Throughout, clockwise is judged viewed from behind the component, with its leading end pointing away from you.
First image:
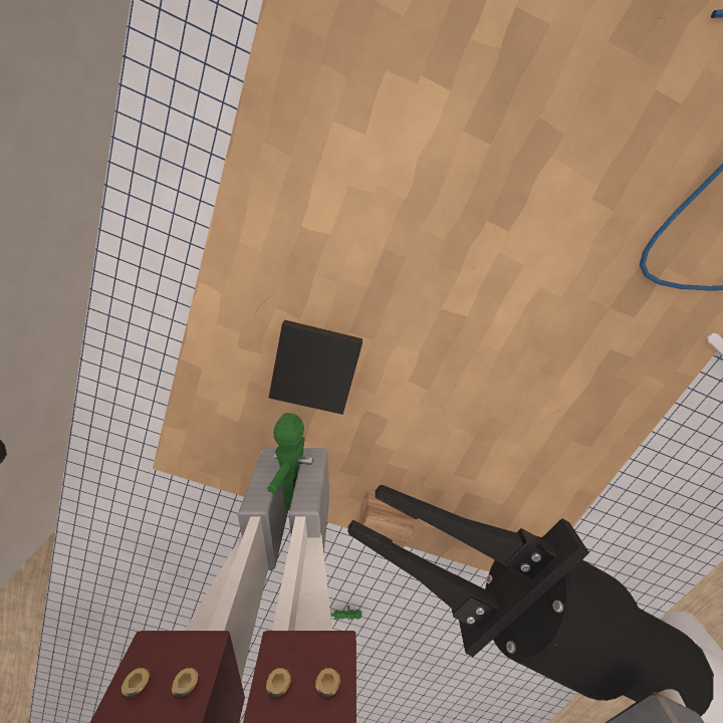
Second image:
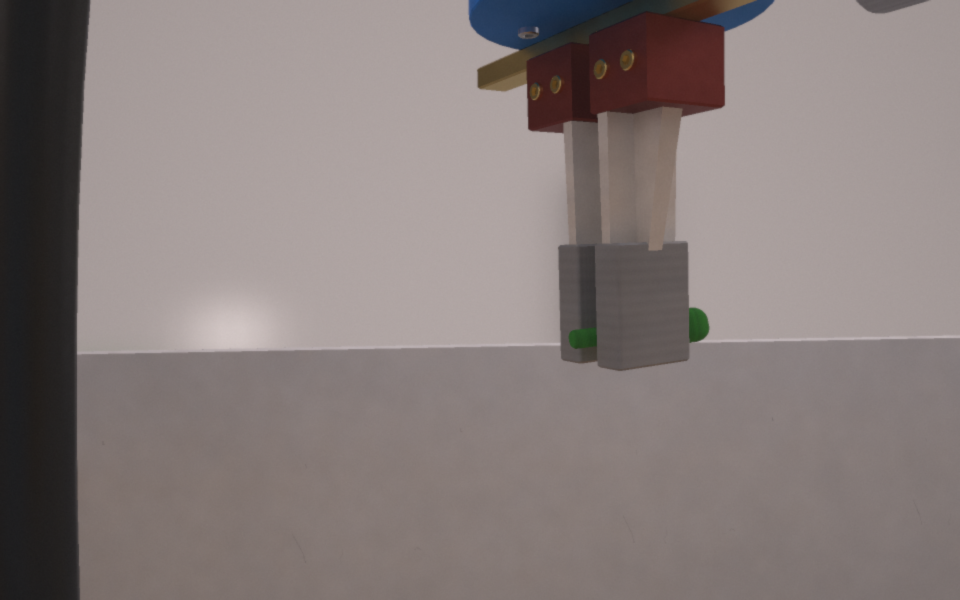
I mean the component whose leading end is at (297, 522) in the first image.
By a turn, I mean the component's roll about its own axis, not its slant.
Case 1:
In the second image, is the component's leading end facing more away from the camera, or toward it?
toward
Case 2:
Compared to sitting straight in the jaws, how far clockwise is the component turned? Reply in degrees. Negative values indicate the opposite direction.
+13
